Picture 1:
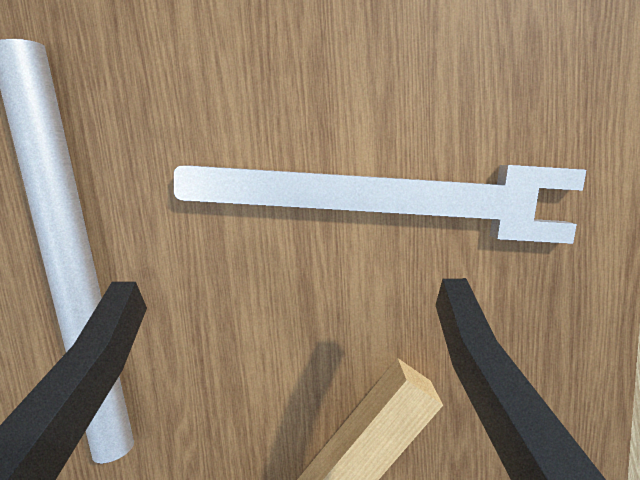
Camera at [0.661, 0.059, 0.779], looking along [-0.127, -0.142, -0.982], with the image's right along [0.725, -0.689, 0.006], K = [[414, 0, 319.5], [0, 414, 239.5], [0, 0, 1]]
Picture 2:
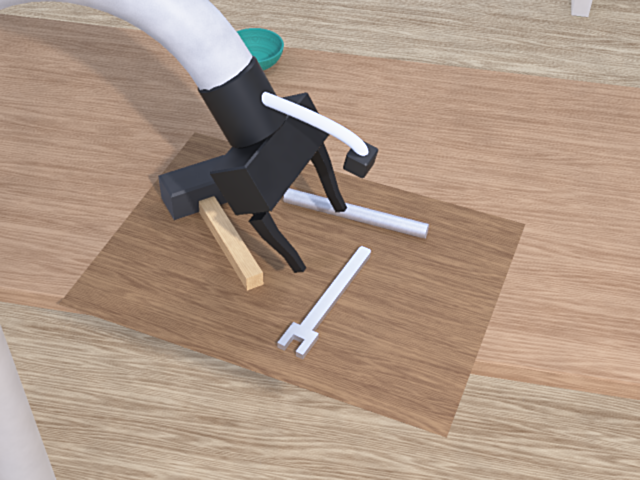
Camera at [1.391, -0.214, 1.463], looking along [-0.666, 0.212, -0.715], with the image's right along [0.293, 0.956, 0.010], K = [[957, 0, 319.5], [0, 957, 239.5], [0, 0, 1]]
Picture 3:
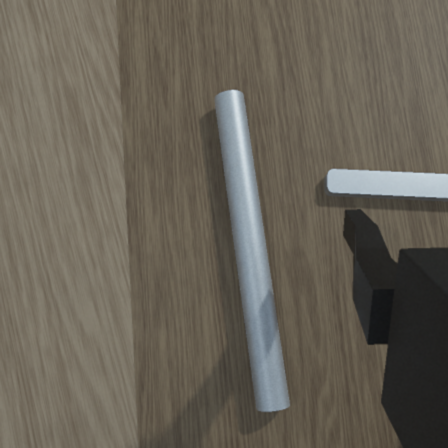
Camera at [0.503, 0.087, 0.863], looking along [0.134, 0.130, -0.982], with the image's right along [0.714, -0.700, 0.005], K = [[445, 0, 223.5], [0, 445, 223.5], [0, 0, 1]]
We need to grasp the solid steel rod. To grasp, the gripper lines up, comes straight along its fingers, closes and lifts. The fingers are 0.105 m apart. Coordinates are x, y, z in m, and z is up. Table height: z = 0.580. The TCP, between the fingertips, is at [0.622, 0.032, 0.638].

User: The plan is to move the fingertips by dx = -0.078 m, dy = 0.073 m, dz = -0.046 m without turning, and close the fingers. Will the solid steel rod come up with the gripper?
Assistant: Yes.

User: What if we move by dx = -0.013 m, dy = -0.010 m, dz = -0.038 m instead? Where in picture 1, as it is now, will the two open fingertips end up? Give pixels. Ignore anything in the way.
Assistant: [174, 302] and [407, 300]
